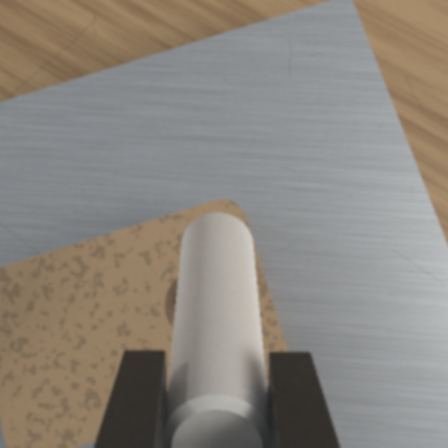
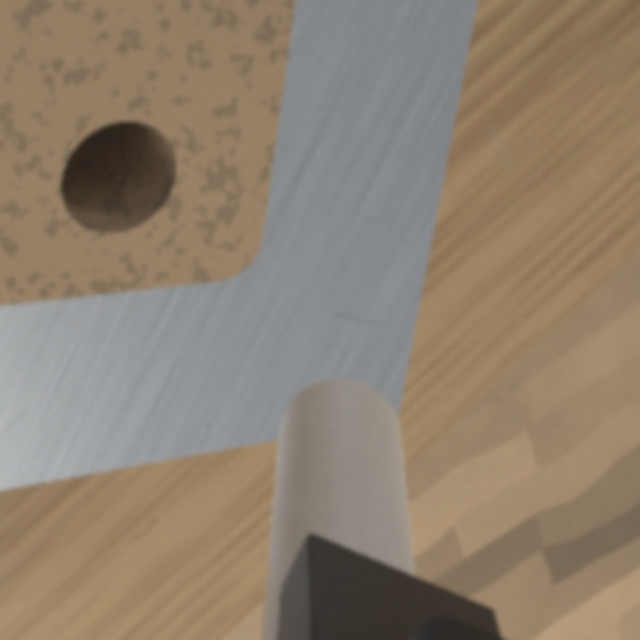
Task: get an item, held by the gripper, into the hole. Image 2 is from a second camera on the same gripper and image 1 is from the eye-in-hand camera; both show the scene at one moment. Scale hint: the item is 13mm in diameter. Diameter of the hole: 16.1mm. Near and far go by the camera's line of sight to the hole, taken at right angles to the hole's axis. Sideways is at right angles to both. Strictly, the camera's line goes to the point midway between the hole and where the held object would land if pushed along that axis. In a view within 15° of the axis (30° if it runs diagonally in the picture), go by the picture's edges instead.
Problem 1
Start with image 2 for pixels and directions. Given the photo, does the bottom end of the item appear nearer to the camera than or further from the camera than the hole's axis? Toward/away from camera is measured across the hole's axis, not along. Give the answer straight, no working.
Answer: further

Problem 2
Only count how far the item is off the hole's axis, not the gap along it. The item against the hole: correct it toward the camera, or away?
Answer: toward the camera

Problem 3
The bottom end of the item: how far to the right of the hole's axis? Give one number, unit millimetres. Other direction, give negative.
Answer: 0

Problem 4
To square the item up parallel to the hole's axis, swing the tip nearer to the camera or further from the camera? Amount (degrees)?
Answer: nearer, 26°

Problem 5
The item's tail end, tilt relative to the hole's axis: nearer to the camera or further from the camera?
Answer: nearer

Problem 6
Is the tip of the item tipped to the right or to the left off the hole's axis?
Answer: right
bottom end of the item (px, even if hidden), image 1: [217, 242]
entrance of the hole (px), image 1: [198, 304]
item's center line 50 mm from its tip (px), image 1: [217, 430]
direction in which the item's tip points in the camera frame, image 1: [0.03, -0.25, 0.97]
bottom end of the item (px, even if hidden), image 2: [339, 429]
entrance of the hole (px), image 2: [119, 178]
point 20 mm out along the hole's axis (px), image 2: [178, 245]
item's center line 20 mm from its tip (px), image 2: [340, 528]
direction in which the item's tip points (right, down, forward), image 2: [0.03, -0.25, 0.97]
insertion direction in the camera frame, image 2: [-0.46, -0.38, 0.81]
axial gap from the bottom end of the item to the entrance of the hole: 47 mm
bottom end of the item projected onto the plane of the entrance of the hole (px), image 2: [174, 239]
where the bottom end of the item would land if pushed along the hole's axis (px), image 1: [226, 256]

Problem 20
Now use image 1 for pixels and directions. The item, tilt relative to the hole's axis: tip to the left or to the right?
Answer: left
